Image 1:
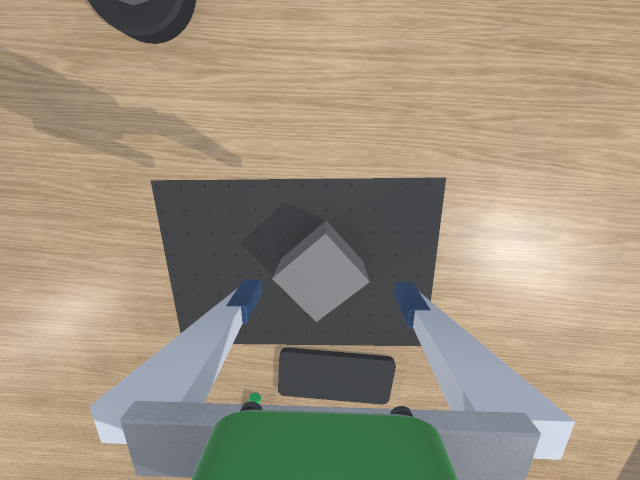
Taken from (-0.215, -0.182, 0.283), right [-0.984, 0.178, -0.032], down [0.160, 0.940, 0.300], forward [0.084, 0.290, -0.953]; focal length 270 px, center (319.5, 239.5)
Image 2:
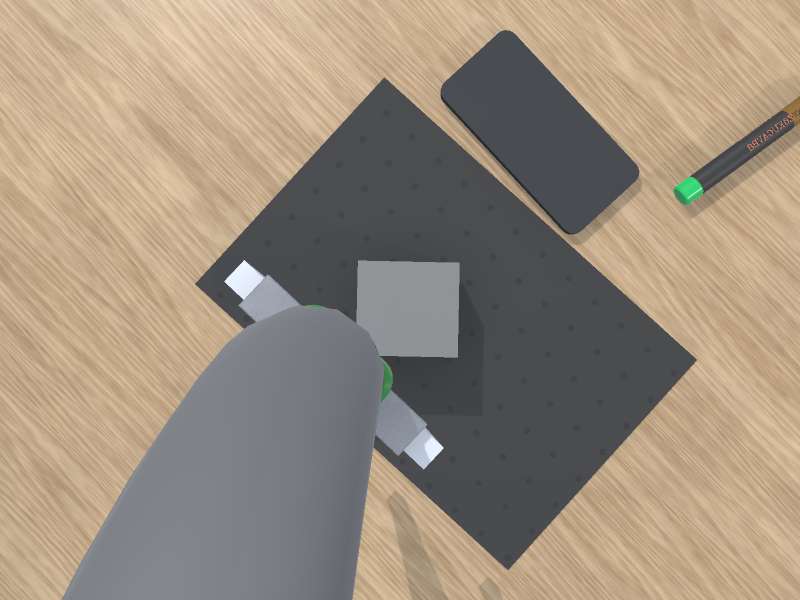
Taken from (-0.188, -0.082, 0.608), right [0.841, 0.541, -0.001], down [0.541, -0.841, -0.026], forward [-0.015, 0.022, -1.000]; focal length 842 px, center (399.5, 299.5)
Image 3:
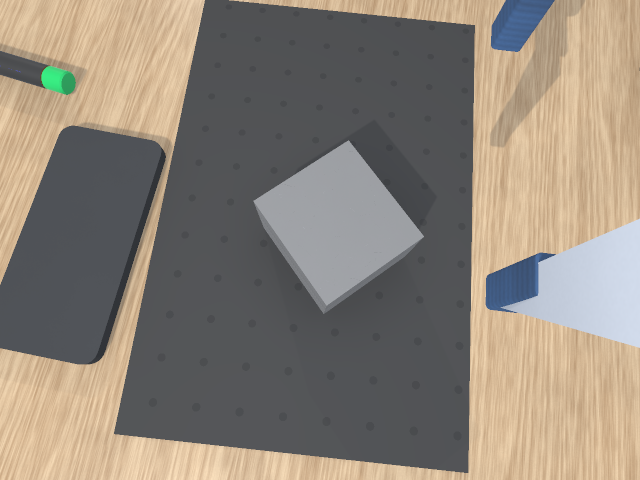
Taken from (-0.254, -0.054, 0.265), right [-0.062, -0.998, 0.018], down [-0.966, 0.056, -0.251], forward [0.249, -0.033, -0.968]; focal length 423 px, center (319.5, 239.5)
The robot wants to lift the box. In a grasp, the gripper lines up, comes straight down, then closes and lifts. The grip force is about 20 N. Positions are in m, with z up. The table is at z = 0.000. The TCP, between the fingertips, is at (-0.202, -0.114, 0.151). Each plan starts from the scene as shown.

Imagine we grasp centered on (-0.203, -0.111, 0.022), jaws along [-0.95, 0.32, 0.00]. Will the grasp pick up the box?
No.

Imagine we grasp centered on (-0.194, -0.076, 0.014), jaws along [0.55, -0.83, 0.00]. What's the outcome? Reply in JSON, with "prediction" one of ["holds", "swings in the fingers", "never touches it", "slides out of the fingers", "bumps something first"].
{"prediction": "holds"}

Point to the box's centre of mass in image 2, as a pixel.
(407, 309)

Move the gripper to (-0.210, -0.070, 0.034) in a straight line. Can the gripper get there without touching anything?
No

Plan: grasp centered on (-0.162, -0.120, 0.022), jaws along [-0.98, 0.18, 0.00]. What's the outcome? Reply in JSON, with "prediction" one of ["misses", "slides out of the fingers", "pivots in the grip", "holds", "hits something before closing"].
{"prediction": "hits something before closing"}

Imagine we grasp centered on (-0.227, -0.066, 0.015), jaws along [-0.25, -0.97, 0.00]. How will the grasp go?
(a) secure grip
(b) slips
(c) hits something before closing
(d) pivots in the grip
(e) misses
b
